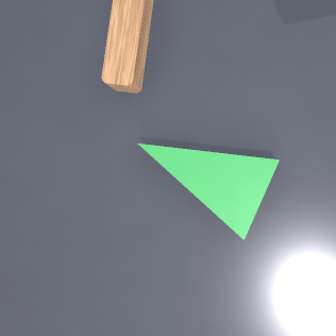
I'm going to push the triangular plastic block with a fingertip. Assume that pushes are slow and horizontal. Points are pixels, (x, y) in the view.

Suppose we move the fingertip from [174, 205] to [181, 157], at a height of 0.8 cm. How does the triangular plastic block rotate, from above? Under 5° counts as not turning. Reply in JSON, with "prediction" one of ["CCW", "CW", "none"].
{"prediction": "CW"}
